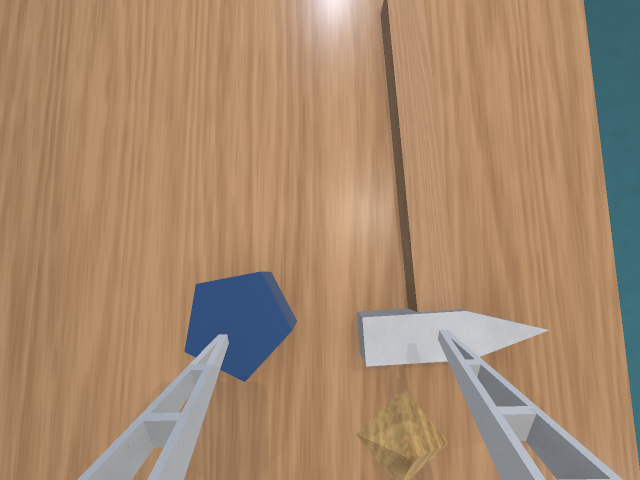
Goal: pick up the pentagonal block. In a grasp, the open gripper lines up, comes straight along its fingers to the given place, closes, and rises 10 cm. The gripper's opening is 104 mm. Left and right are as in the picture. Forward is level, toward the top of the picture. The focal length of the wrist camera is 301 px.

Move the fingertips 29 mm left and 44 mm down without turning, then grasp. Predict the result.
A finger hits the pentagonal block on the way in.

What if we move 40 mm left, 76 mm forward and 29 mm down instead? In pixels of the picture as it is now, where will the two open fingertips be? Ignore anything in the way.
(182, 202) and (350, 199)

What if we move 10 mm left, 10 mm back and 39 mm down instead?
(230, 341) and (398, 337)
